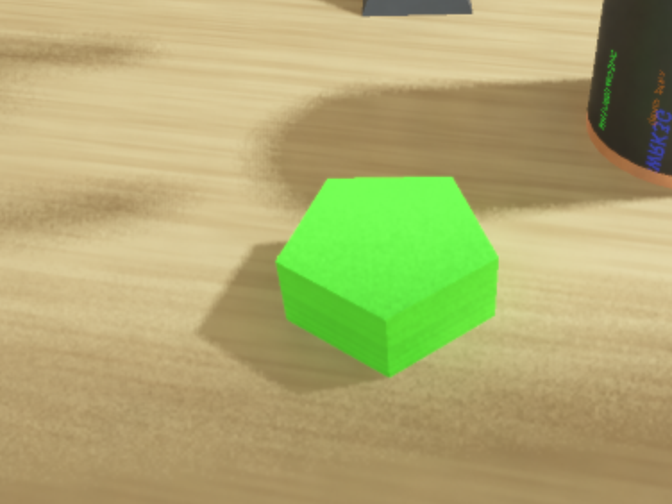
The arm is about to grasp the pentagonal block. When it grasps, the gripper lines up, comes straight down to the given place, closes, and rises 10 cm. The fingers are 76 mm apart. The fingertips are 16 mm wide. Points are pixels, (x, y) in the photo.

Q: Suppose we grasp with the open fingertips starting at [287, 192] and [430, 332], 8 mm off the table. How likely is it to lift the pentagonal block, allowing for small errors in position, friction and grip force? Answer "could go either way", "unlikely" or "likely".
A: could go either way
